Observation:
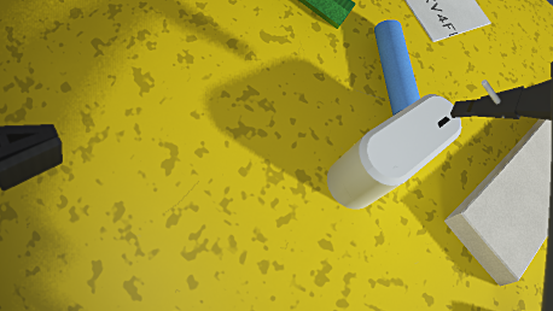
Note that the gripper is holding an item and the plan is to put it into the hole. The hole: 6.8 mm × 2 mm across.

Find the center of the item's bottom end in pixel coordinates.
(454, 109)

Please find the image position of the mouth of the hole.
(443, 121)

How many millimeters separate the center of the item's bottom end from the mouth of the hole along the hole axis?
9.5 mm

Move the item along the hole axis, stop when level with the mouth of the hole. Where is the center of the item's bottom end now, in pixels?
(437, 121)

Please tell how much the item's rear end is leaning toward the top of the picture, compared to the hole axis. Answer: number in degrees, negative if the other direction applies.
-25

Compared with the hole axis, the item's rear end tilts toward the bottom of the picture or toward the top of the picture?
down

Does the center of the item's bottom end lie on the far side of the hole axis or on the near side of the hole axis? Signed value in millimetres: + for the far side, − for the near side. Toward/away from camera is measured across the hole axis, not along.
-2.3

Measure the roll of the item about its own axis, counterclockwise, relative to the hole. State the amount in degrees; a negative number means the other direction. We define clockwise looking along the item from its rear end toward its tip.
27

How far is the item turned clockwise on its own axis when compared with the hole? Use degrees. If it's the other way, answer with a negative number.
-27
